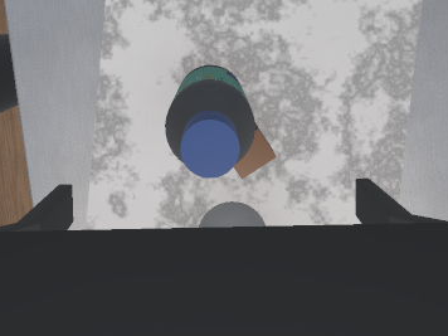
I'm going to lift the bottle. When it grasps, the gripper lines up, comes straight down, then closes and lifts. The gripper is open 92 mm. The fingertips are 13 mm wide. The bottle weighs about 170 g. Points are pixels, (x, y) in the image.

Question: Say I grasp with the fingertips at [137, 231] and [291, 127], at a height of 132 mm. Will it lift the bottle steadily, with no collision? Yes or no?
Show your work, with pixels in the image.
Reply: Way in: clear.
The fingers overlap it by 9 mm from their tips.
They only catch its edge, so the first finger pushes it aside.
Answer: No
